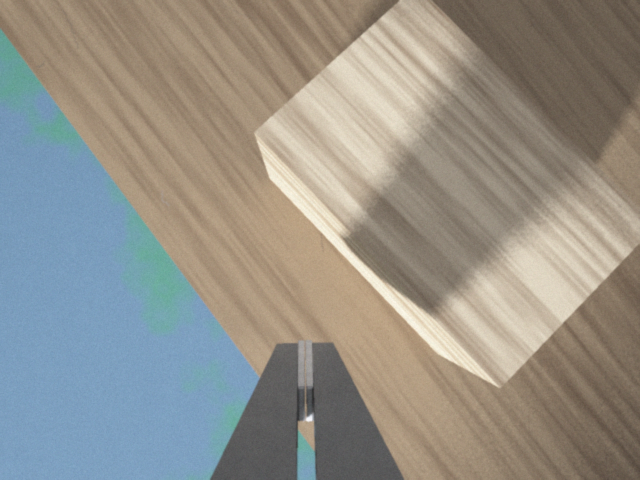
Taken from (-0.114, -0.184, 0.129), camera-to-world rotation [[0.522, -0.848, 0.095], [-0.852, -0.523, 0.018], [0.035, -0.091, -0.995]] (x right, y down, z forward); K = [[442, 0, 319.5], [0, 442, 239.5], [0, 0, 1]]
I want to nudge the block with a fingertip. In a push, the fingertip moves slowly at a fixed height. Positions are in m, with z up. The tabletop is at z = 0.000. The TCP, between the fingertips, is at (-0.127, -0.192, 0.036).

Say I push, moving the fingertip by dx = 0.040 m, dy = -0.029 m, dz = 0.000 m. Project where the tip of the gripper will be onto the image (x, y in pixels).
(519, 261)

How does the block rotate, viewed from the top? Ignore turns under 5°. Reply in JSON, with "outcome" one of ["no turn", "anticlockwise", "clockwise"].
{"outcome": "anticlockwise"}
